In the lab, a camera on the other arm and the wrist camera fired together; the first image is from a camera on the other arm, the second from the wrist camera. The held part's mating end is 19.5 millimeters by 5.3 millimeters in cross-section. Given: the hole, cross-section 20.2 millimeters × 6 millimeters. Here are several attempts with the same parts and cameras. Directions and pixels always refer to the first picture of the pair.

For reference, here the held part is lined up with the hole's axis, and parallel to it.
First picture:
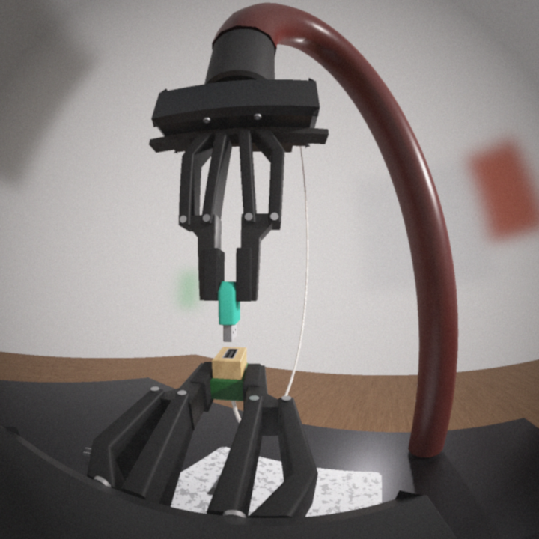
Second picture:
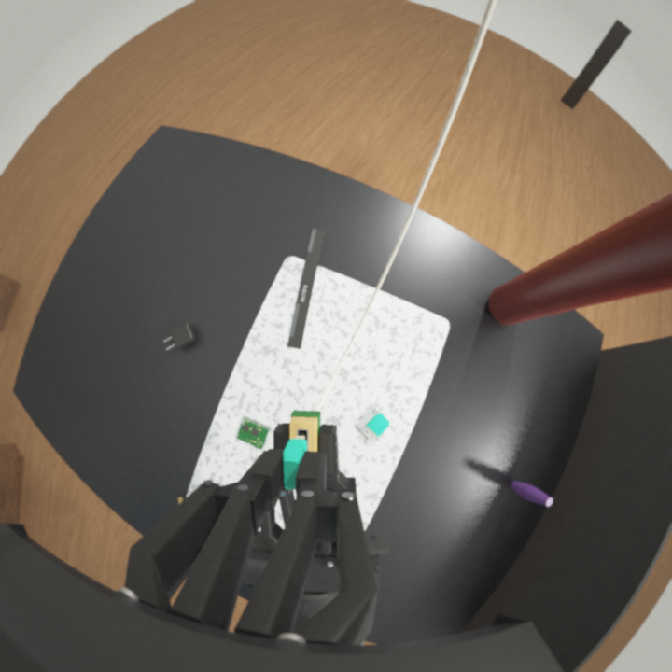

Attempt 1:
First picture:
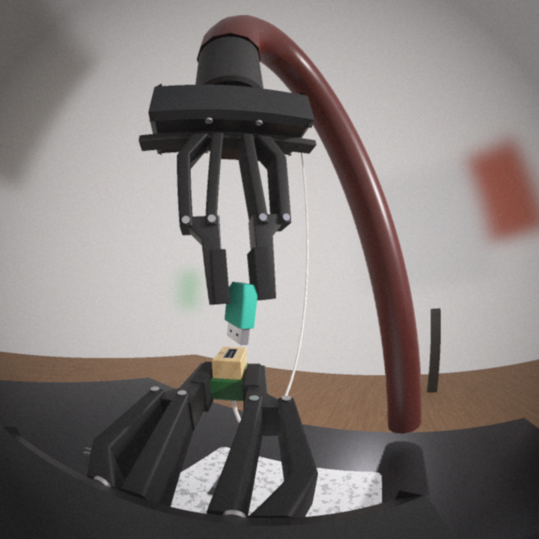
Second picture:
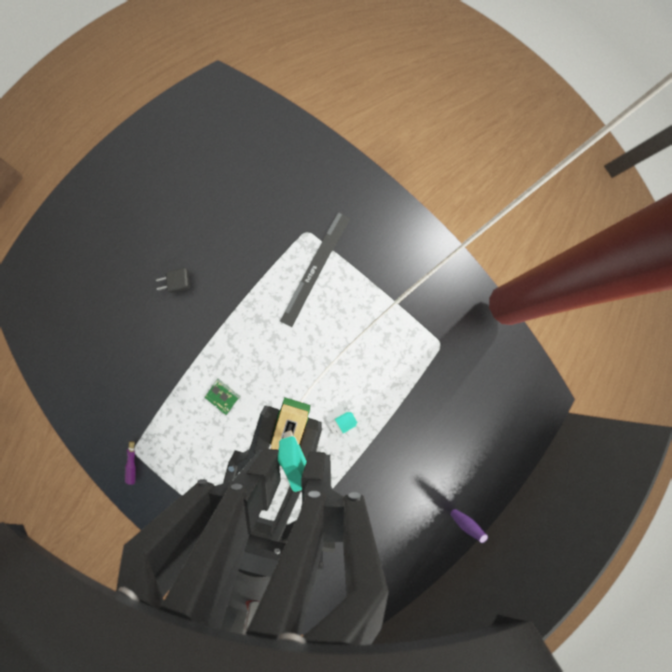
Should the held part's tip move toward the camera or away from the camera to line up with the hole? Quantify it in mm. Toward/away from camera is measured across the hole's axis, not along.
Away, 2.0 mm

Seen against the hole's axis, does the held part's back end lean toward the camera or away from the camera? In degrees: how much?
Toward, 4°

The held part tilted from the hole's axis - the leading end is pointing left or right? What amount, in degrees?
Left, 6°

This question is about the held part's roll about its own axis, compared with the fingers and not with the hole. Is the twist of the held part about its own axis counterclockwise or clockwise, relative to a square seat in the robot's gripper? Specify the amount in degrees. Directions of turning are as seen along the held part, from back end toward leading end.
Counterclockwise, 19°

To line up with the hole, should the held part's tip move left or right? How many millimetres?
Left, 4.1 mm

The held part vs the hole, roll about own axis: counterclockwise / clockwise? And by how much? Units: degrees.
Counterclockwise, 36°

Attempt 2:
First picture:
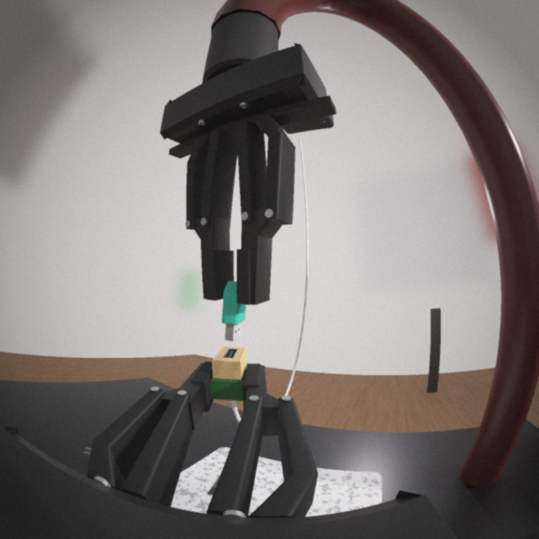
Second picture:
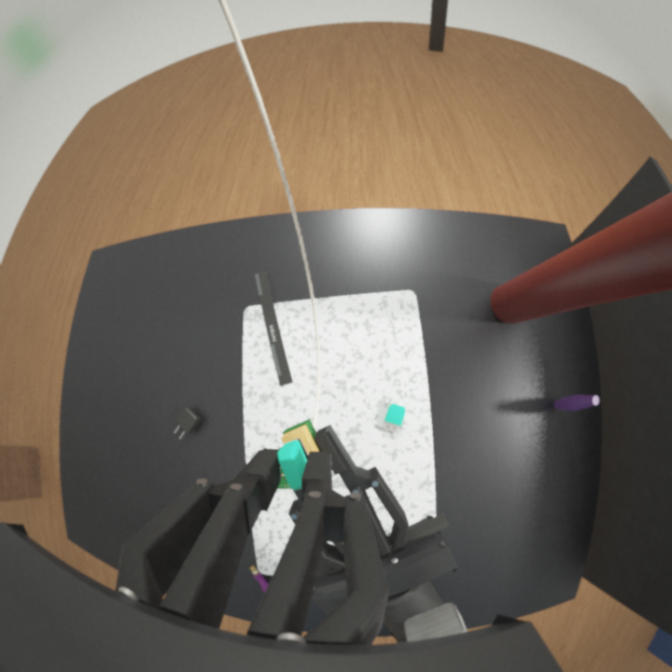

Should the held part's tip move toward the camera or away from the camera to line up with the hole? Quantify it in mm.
Toward, 1.9 mm

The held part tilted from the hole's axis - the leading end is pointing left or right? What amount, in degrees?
Left, 5°

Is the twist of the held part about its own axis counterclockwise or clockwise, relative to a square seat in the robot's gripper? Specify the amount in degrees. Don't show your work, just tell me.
Counterclockwise, 22°

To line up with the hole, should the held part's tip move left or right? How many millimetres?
Left, 1.6 mm

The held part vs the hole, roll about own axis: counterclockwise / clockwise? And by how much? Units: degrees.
Clockwise, 6°
